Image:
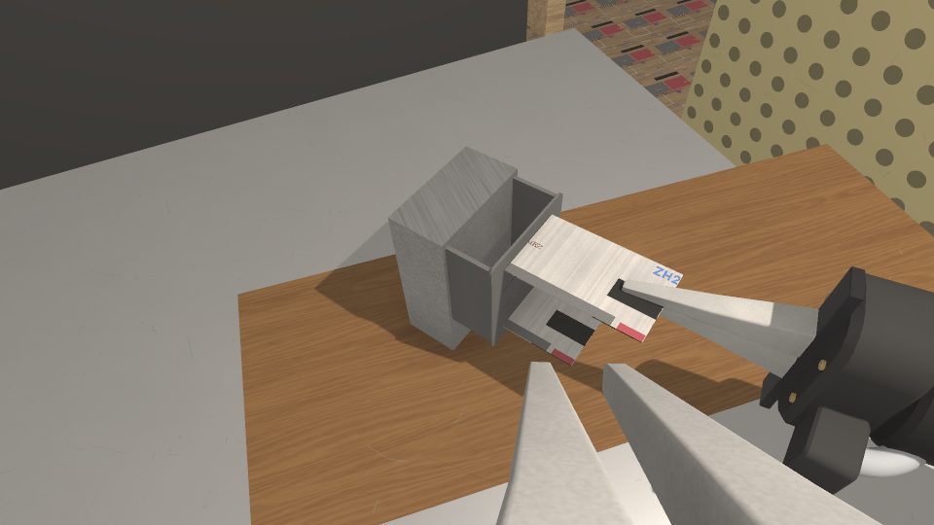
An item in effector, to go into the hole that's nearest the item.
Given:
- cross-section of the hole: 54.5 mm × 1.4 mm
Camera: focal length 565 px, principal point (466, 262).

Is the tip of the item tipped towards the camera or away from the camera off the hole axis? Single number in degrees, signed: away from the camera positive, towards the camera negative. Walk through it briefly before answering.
If it were straight, the item would be seen about 71° from end-on
It's seen about 71° from end-on
Its tail end leans 71 - 71 = 0°
=> 0
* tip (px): (528, 241)
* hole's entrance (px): (528, 241)
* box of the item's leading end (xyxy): [505, 215, 550, 269]
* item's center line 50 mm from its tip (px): (603, 278)
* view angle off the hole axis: 71°
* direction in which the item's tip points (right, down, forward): [-0.81, -0.43, 0.40]
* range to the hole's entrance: 34.4 cm
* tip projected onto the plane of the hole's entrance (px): (528, 241)
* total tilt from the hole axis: 0°
